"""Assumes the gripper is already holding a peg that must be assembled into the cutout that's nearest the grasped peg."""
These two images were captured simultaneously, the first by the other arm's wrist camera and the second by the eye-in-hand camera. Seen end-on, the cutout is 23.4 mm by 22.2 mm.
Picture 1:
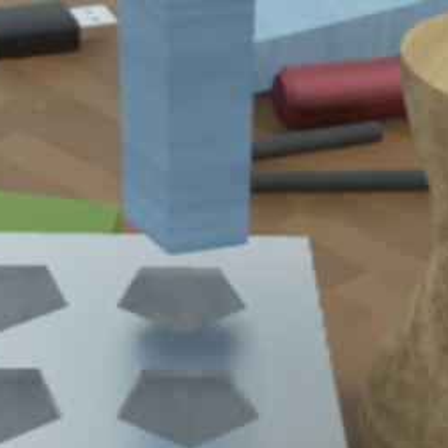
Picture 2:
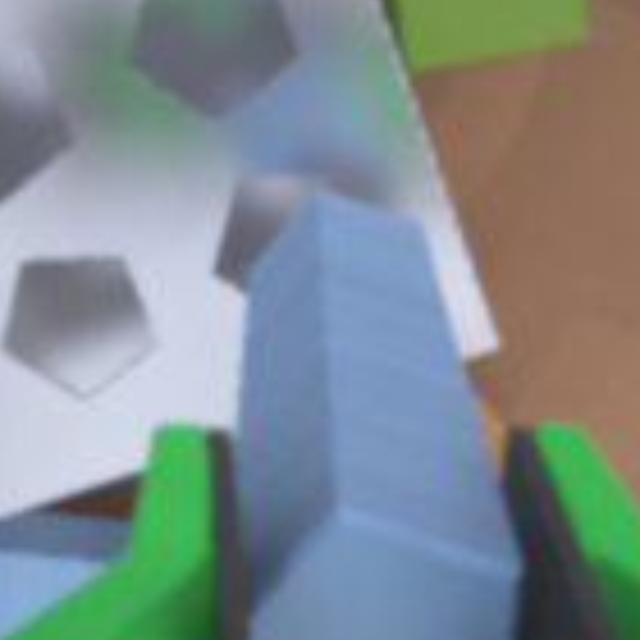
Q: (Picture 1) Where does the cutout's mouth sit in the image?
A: [181, 295]

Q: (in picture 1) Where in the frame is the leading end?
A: [192, 223]

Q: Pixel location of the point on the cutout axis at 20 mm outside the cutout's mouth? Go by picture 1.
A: [184, 196]

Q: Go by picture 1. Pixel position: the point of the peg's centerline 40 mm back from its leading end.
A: [194, 10]

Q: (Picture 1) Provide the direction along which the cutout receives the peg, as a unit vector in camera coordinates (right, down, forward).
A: [-0.06, 0.80, 0.60]

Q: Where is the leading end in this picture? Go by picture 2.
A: [342, 271]

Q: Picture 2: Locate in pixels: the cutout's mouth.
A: [293, 245]

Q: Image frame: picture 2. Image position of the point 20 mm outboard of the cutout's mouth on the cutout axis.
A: [300, 295]

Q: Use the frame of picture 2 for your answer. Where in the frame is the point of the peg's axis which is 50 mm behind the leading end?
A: [358, 435]

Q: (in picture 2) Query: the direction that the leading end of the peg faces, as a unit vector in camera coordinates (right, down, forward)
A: [0.10, -0.32, 0.94]

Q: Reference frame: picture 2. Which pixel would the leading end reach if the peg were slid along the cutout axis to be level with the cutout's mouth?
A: [335, 243]

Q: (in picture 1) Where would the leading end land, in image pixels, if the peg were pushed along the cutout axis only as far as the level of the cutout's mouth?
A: [190, 279]

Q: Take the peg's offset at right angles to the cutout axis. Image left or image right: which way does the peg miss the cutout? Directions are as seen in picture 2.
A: Image right

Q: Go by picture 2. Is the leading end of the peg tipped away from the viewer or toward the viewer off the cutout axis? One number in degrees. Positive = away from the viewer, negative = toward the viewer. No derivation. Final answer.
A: +1

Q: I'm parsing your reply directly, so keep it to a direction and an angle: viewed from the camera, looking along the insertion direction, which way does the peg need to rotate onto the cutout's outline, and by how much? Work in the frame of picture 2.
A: counterclockwise 23°

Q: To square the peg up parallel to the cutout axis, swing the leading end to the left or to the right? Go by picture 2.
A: left

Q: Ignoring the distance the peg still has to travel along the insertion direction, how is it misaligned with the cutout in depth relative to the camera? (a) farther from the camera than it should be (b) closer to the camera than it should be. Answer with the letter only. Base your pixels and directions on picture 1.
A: a

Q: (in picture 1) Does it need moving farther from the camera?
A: No.
